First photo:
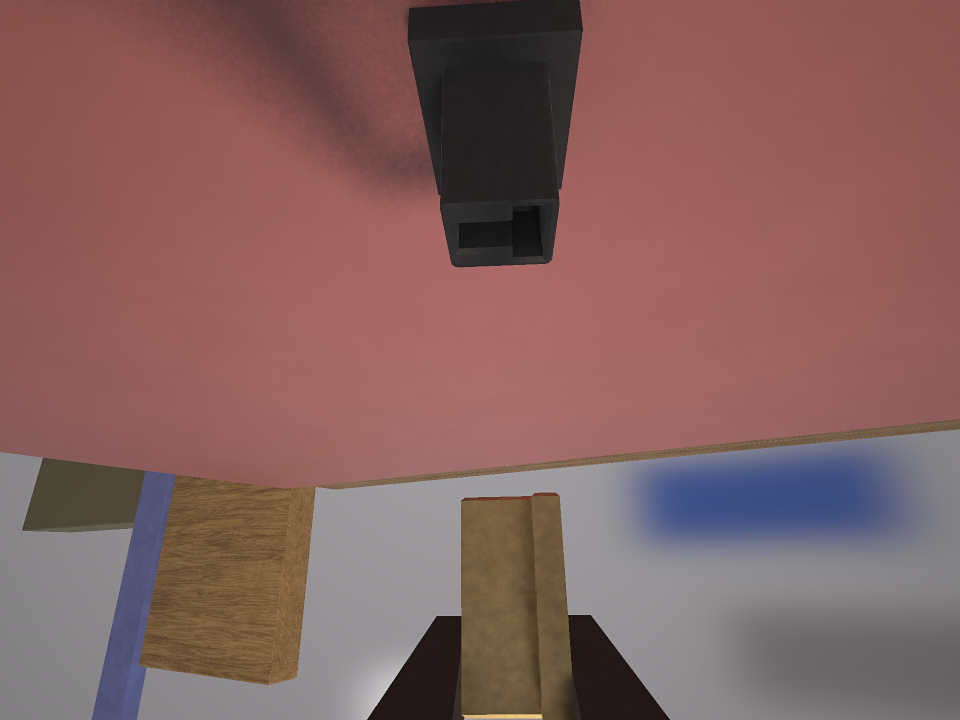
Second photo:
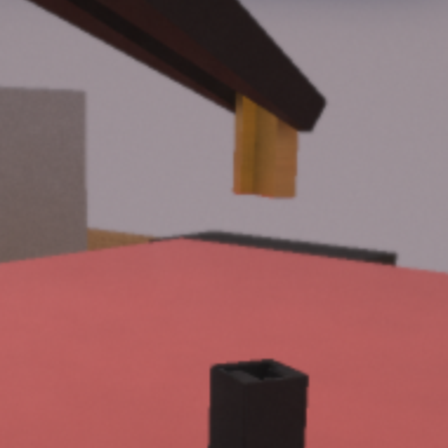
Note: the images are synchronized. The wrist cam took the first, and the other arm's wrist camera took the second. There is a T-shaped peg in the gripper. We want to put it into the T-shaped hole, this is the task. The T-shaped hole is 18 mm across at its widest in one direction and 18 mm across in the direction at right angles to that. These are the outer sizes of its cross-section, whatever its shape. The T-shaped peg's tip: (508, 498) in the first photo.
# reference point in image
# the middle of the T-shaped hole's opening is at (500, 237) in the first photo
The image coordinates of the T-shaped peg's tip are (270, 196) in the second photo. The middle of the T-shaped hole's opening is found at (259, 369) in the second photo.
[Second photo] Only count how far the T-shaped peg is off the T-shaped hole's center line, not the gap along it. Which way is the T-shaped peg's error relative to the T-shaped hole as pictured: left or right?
Right
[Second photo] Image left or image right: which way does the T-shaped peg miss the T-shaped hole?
Image right
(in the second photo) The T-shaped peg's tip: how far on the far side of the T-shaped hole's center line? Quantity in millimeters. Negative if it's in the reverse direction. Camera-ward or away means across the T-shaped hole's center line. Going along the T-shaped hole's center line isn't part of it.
+1
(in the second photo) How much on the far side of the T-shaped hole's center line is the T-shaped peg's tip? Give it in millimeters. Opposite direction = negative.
+1
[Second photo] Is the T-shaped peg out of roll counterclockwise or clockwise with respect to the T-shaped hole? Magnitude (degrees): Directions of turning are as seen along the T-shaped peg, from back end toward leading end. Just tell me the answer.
0°
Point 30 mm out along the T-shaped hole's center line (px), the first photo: (504, 376)
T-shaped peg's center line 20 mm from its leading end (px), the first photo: (513, 629)
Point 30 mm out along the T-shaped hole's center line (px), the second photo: (263, 270)
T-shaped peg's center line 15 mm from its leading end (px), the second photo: (272, 142)
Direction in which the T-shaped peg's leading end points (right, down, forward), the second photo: [-0.03, 0.96, 0.26]
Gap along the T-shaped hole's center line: 52 mm
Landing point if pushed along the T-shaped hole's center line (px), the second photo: (262, 369)
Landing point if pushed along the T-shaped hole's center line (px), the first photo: (500, 240)
